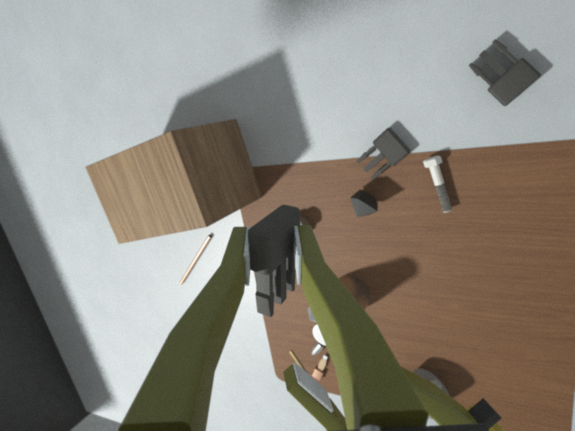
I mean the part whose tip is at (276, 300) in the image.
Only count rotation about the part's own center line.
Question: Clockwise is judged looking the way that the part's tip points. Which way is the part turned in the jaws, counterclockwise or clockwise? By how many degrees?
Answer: Clockwise, 31°

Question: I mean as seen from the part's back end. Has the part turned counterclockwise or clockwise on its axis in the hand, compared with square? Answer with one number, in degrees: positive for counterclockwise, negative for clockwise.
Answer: -31
